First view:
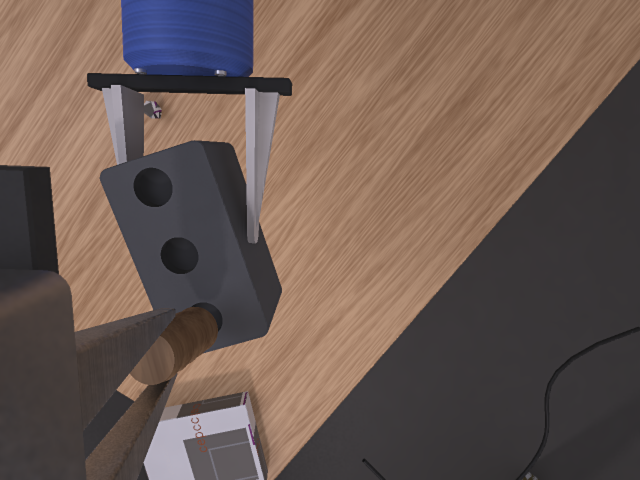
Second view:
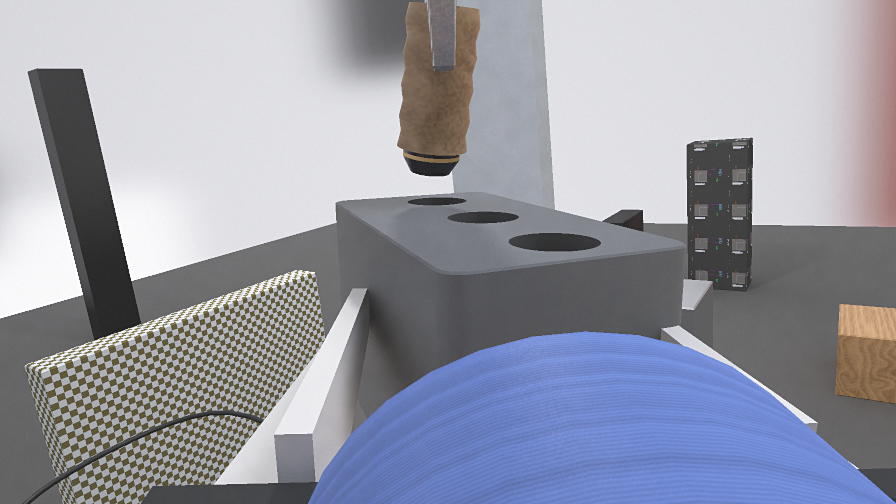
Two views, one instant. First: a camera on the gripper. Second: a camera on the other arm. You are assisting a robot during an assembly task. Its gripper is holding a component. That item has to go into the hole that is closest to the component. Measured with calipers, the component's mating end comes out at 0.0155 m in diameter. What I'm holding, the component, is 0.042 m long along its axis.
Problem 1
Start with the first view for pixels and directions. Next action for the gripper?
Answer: Swing the component's tail end 6° to the right and 9° toward the bottom of the picture, pivoting on its leading end. Shift the component 1.8 mm to the left and 1.0 mm toward the bottom of the picture. Then slide it straight in.
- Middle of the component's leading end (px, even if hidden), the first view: [202, 325]
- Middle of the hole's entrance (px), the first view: [204, 319]
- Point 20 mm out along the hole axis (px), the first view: [189, 339]
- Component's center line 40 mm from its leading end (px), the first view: [152, 356]
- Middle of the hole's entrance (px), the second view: [436, 201]
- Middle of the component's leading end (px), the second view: [429, 171]
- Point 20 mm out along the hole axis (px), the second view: [435, 128]
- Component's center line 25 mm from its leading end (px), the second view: [438, 77]
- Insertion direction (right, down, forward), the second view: [0.02, 0.98, 0.21]
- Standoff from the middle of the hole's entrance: 8.4 mm
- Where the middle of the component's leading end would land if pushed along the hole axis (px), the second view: [430, 201]
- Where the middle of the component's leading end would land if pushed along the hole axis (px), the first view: [208, 317]
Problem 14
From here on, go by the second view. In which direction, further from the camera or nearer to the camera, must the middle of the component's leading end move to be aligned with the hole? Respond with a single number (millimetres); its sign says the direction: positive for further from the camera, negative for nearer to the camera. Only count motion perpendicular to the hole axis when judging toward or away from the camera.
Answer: 1.1
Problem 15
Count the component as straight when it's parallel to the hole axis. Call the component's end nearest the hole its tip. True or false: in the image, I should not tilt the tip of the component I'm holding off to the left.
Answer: True
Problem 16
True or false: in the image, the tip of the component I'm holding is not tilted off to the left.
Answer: False
